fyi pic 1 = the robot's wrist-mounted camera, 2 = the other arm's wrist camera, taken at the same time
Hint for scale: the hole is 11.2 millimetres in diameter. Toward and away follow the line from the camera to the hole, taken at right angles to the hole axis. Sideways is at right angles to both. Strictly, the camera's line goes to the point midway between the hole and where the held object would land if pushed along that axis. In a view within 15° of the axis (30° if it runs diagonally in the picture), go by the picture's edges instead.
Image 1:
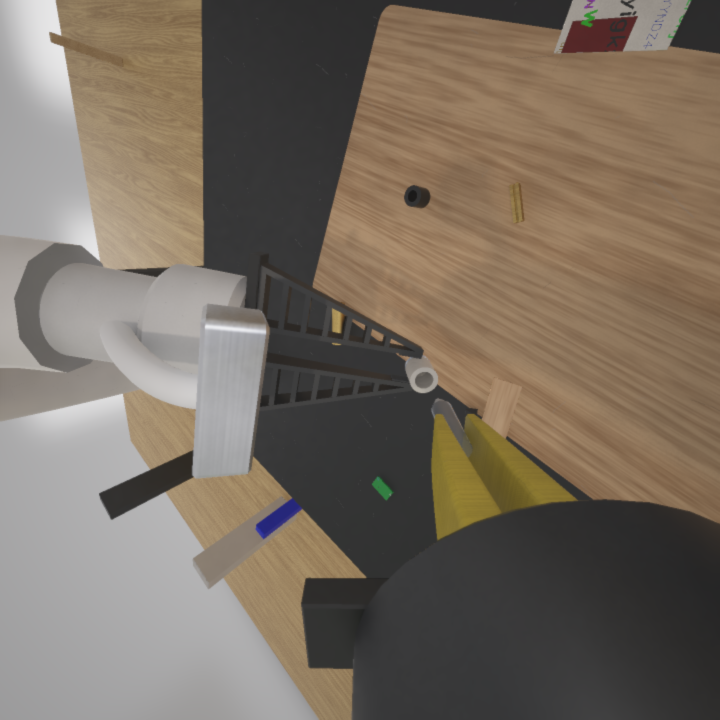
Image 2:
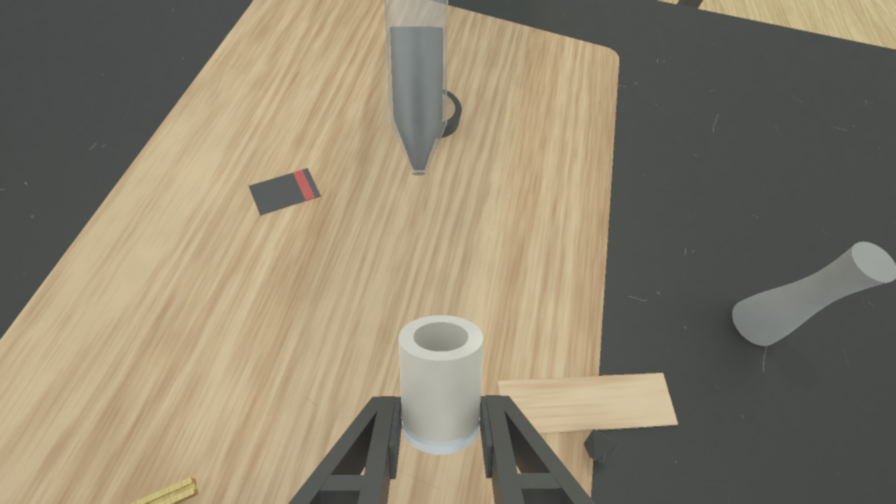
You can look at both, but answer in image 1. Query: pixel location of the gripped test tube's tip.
(437, 400)
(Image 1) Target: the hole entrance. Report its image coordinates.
(424, 380)
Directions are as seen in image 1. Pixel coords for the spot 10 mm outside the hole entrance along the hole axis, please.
(427, 387)
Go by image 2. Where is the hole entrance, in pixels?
(440, 336)
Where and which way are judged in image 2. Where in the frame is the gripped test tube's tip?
(418, 173)
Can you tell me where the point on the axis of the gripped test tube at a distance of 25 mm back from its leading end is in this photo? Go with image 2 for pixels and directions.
(416, 14)
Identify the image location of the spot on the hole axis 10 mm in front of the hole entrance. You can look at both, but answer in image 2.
(441, 291)
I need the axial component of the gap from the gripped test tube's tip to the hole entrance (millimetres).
33.4 mm
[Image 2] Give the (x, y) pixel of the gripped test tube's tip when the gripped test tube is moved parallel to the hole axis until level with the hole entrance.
(421, 337)
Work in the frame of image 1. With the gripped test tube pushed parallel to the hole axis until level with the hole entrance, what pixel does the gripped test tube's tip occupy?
(424, 374)
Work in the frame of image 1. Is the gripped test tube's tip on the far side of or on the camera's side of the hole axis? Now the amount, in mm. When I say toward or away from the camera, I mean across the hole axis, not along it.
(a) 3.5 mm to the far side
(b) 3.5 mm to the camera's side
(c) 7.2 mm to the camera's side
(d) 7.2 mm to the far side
b
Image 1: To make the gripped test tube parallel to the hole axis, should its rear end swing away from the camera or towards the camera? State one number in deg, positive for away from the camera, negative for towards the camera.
1
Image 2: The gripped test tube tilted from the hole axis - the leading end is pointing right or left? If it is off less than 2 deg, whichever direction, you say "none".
none
